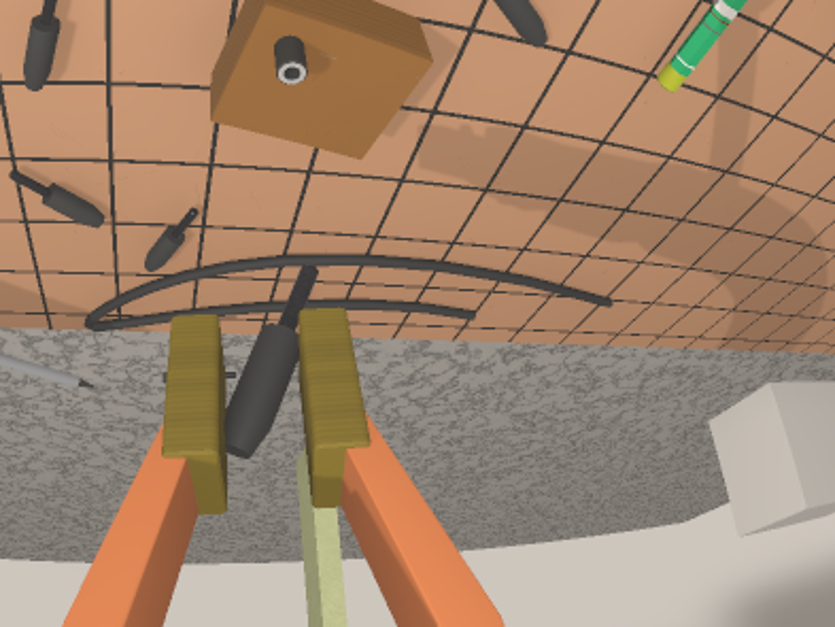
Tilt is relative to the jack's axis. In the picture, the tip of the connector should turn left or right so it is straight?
left

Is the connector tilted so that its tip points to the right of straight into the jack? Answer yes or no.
yes

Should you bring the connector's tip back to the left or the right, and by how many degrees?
The left, 23°

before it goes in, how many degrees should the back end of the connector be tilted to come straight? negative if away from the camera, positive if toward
-2°

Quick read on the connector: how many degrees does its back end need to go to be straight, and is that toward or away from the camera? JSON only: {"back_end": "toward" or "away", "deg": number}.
{"back_end": "away", "deg": 2}

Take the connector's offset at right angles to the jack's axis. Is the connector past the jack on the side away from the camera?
Yes

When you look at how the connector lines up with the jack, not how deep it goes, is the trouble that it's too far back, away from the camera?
Yes
